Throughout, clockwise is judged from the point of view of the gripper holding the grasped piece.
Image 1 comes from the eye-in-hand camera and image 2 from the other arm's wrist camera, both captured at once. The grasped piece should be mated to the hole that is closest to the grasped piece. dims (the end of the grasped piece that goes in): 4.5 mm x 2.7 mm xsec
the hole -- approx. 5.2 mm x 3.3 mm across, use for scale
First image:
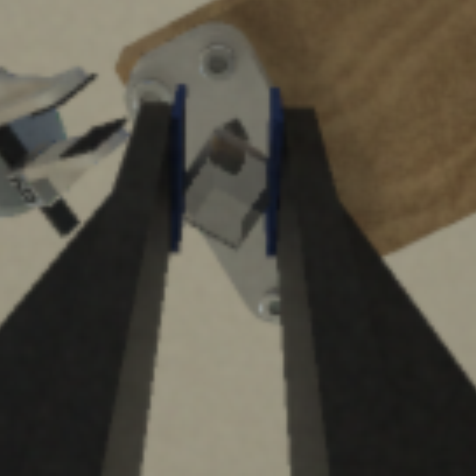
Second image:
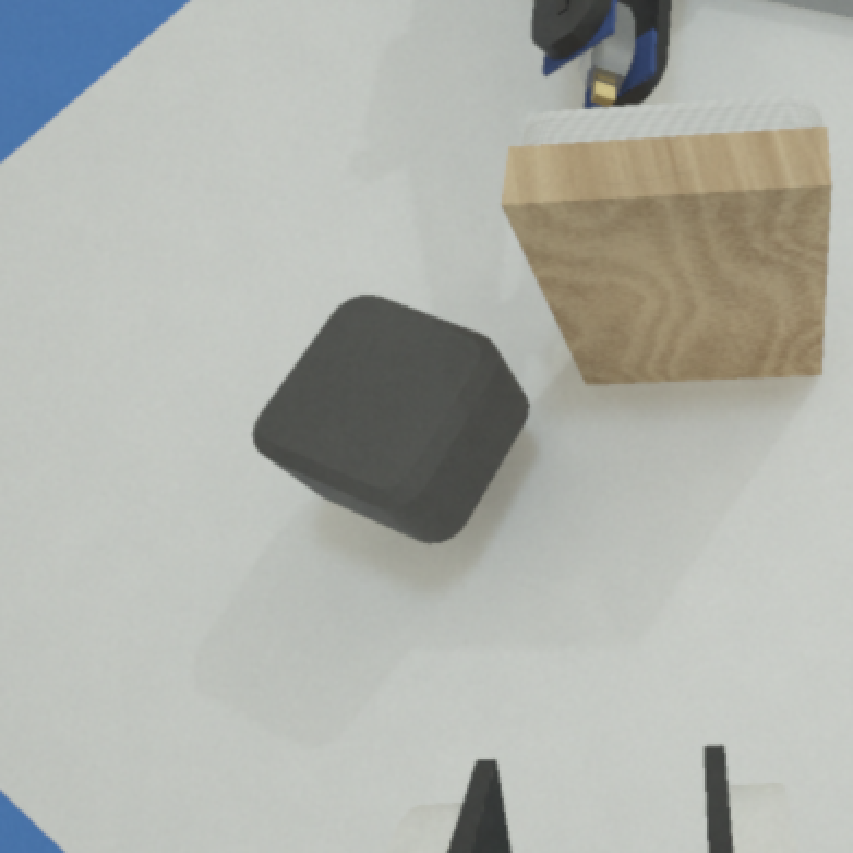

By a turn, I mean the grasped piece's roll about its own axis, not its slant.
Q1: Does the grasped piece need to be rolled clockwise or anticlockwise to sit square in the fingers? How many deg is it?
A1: 29.9° anticlockwise
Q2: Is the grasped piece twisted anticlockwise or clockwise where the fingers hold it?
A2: Clockwise
